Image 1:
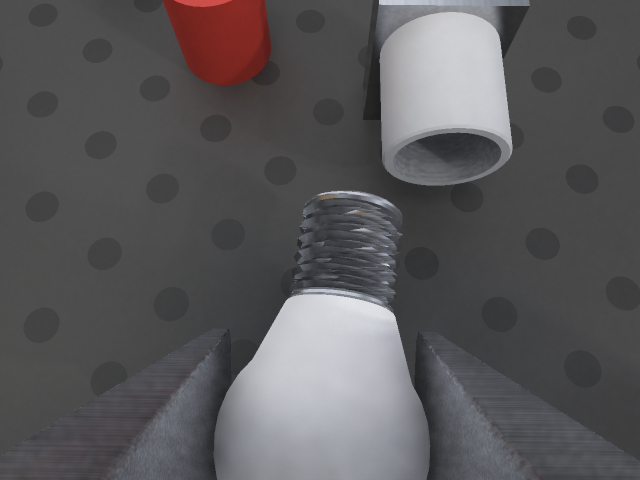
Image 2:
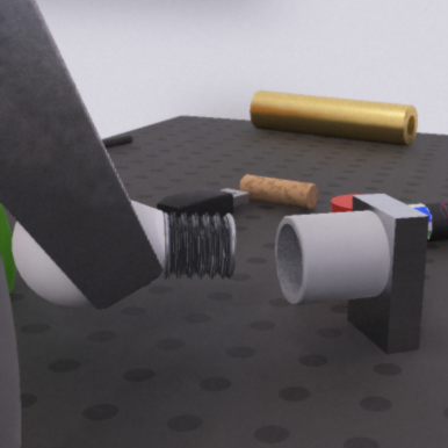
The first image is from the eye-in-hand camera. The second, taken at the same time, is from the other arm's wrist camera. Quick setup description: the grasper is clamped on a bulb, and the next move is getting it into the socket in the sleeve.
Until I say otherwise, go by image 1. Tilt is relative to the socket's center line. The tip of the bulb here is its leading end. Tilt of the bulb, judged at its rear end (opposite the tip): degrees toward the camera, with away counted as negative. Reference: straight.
4°
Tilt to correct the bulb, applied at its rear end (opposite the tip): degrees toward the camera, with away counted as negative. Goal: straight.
-4°
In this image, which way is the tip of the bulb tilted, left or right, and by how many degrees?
Right, 7 degrees
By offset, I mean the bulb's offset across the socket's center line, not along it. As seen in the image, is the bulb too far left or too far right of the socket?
Too far left
